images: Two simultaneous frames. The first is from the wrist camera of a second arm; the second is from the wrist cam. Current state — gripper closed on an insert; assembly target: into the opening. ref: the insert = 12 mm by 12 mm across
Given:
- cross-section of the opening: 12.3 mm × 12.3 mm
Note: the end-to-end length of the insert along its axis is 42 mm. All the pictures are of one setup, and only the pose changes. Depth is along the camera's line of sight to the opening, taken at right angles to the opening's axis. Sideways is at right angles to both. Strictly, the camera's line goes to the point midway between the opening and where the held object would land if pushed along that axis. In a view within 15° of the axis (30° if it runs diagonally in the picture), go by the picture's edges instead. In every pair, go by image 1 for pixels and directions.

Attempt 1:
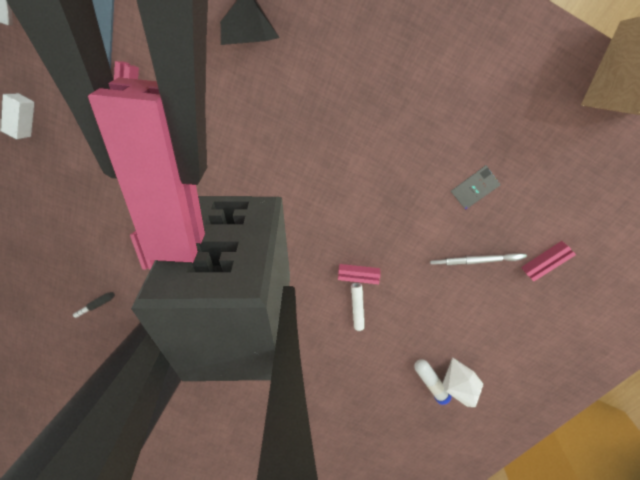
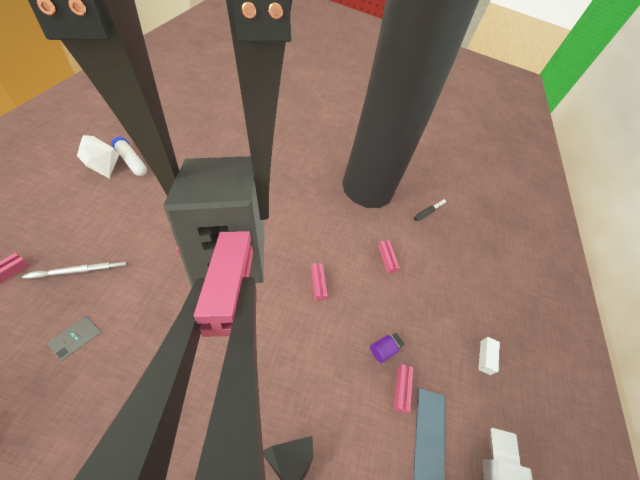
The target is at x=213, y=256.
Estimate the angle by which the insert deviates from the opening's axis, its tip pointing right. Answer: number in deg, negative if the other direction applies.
-6
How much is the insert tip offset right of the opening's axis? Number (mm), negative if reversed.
-8
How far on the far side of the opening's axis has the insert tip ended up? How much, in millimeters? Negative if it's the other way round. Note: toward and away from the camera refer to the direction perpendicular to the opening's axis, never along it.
+5
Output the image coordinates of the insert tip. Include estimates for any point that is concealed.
x=177, y=246

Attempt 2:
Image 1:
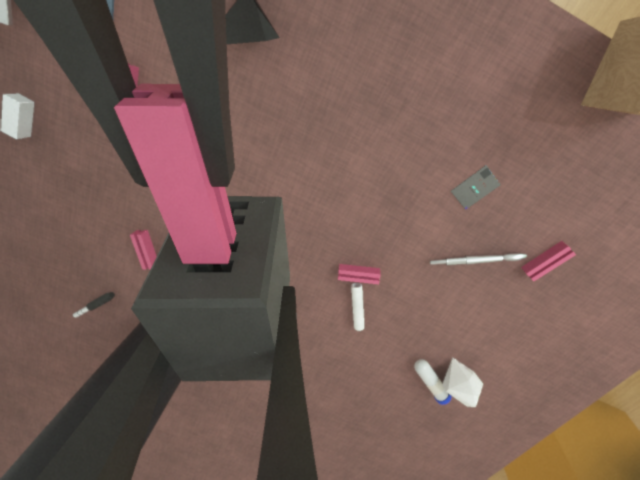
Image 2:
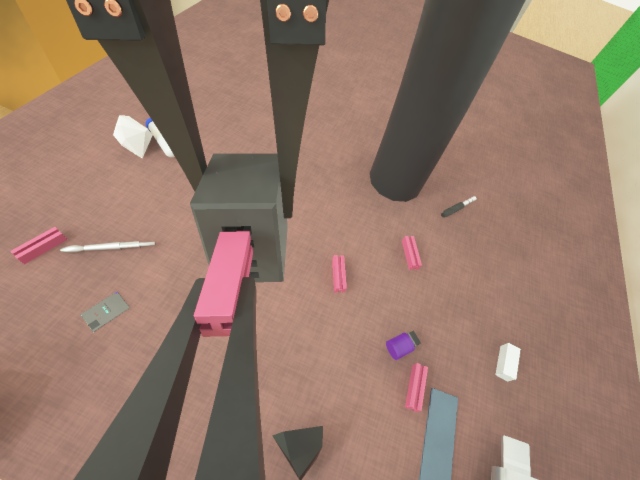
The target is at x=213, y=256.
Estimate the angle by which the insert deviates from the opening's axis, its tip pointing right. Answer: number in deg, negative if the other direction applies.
0
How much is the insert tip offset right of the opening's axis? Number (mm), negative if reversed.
0
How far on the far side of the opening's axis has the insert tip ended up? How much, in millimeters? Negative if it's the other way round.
0
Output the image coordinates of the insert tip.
x=211, y=248
